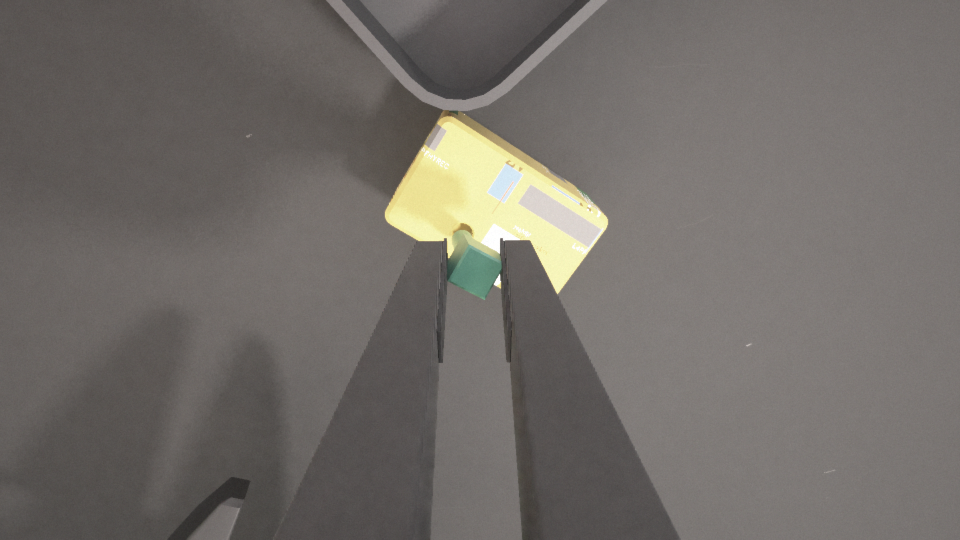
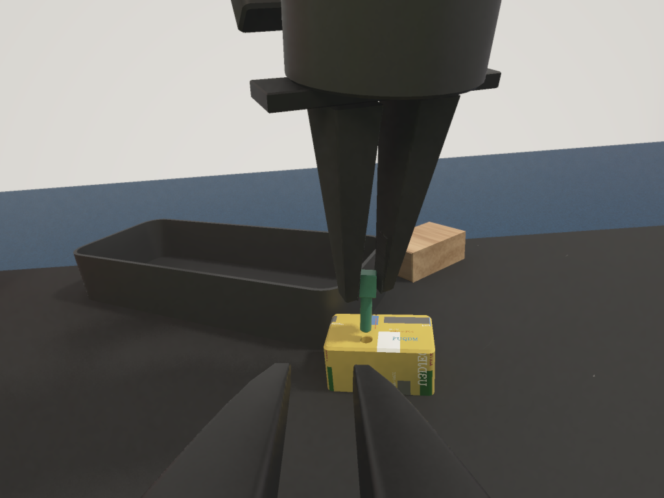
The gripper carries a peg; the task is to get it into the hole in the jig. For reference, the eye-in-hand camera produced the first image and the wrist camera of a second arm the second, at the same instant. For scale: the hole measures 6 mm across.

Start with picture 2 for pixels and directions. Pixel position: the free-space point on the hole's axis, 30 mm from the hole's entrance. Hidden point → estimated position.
[363, 286]
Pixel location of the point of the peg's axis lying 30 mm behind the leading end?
[367, 273]
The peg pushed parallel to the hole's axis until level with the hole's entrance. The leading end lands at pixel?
[366, 339]
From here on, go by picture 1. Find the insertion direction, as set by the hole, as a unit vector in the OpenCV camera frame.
[-0.03, -0.35, 0.93]
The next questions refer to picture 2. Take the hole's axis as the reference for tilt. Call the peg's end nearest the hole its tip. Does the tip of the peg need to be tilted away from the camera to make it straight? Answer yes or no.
yes
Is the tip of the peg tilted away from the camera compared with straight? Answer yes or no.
no
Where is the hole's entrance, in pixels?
[366, 339]
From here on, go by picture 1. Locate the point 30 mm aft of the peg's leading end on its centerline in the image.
[476, 272]
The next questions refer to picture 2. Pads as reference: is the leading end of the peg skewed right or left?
Left
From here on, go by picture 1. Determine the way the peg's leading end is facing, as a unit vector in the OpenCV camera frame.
[-0.15, -0.28, 0.95]
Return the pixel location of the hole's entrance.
[462, 233]
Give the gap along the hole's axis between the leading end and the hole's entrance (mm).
5 mm
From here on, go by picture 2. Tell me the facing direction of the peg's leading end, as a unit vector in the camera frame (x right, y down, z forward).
[0.00, 0.97, 0.26]
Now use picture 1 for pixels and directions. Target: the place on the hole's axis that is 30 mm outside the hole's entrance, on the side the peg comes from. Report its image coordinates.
[460, 274]
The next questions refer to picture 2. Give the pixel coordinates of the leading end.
[365, 330]
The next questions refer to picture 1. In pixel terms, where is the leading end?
[461, 239]
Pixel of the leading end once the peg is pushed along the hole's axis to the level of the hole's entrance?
[461, 233]
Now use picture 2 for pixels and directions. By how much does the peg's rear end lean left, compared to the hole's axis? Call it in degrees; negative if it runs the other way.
-4
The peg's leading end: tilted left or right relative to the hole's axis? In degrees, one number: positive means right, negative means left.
-4
